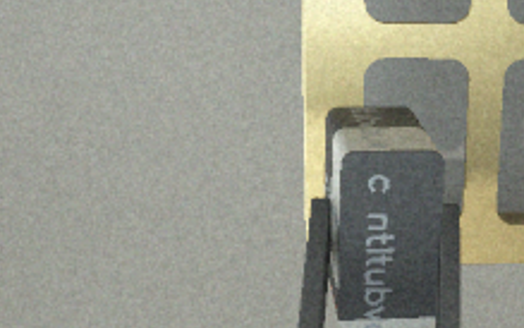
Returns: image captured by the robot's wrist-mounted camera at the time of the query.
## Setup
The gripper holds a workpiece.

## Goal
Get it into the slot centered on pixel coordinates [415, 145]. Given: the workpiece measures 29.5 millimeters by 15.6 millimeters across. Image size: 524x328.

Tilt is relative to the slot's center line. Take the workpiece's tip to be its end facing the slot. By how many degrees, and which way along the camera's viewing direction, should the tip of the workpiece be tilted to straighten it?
2° toward the camera
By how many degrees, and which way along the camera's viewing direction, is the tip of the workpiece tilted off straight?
2° away from the camera
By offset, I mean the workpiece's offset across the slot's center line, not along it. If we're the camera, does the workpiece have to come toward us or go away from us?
toward us
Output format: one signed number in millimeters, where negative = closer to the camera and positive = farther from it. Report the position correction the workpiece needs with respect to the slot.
-3.8
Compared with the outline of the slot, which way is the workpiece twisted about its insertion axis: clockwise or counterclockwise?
It's twisted clockwise.
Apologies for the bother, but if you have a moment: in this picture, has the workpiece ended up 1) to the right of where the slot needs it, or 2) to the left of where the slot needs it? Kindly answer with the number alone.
2
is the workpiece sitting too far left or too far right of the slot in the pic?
too far left
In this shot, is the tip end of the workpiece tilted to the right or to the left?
It's tilted to the left.
